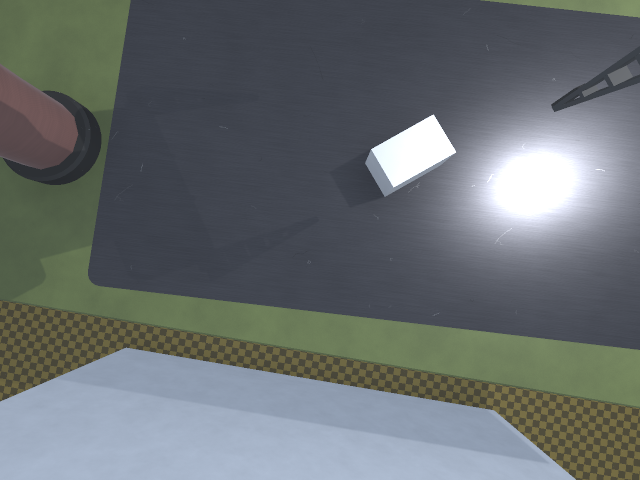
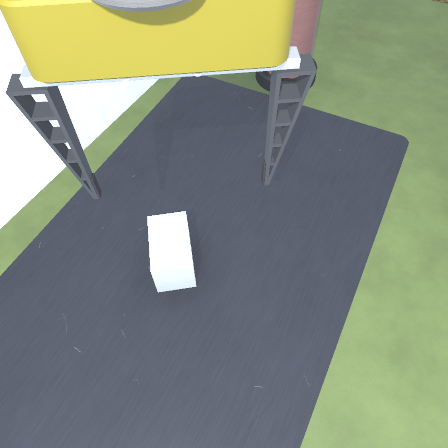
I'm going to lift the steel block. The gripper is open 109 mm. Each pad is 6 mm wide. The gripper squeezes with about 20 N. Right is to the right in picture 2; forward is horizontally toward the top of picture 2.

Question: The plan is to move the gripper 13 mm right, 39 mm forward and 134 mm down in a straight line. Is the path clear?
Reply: No.
